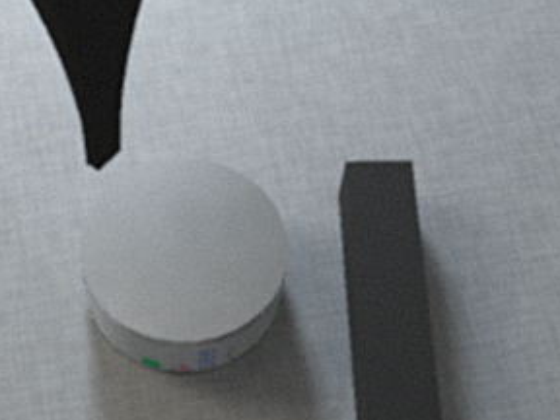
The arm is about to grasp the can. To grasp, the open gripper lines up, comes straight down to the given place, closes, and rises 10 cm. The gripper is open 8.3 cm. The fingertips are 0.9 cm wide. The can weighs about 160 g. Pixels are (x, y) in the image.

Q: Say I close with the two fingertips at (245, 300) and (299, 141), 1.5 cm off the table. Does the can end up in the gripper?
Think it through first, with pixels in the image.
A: Way in: a finger hits the can at (257, 283).
Answer: No
